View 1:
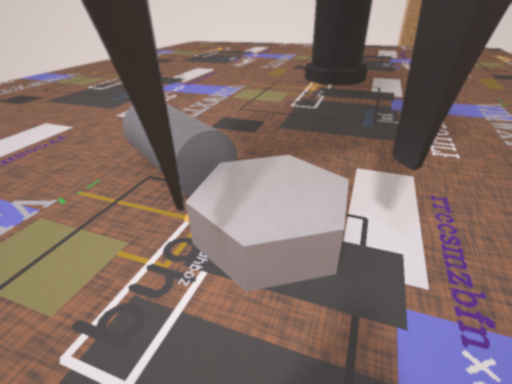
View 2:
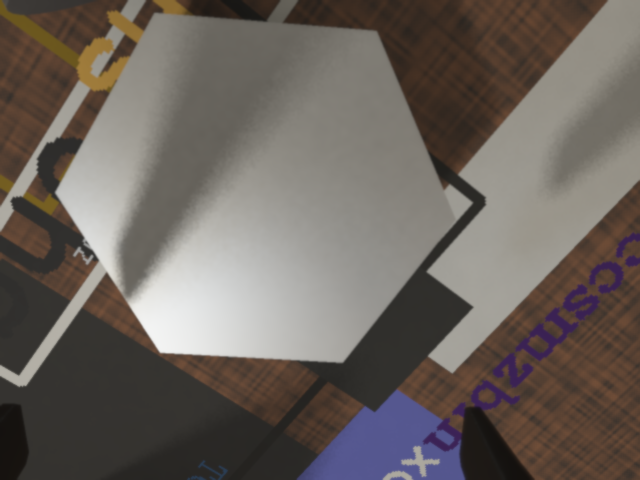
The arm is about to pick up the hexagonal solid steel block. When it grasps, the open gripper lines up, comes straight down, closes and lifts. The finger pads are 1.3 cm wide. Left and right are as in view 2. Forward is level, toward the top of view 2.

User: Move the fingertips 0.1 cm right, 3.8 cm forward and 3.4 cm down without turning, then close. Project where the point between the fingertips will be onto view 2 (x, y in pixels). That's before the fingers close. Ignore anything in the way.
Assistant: [260, 178]

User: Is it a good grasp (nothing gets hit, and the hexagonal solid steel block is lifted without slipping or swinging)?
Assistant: No

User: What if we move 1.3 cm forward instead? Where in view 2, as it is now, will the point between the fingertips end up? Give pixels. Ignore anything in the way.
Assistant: [242, 368]
